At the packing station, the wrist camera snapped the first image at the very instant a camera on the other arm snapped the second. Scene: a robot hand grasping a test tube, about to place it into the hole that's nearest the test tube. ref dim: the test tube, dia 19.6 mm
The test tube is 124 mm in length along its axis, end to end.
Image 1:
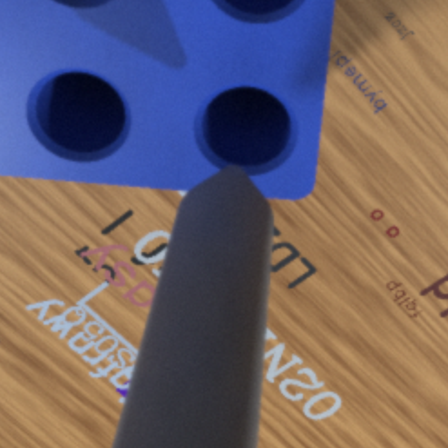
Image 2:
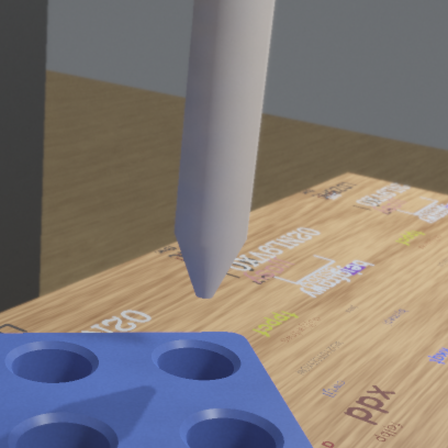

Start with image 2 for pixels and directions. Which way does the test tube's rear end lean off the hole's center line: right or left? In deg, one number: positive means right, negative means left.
0
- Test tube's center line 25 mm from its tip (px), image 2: (213, 208)
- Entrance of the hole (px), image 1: (245, 130)
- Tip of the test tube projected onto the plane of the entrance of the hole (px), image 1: (241, 130)

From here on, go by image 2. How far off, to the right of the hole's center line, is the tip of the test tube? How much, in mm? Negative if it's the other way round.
0
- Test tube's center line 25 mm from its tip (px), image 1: (221, 243)
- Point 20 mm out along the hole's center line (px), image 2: (202, 294)
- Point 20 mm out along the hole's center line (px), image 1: (238, 173)
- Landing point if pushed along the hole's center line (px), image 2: (197, 360)

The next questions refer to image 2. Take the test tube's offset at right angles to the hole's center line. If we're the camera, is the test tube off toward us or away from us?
toward us
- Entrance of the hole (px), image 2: (196, 359)
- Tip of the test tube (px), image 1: (233, 174)
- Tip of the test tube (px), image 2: (204, 295)
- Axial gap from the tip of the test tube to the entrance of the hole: 20 mm
